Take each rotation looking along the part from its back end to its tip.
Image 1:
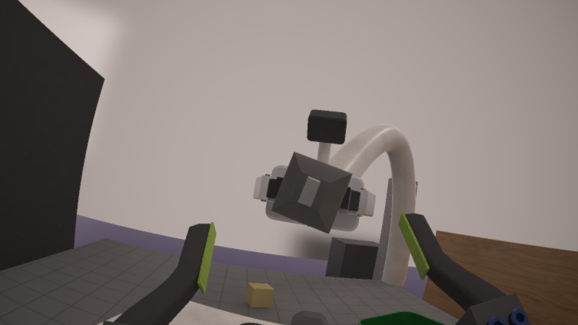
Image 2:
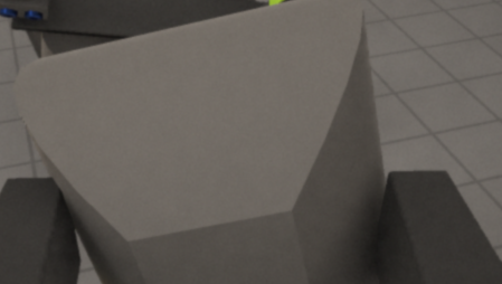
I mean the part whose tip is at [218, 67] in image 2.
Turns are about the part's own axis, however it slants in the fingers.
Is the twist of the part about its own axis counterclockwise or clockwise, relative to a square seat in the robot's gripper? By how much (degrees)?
13 deg counterclockwise
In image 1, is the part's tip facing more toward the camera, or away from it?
toward
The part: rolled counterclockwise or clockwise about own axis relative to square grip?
counterclockwise
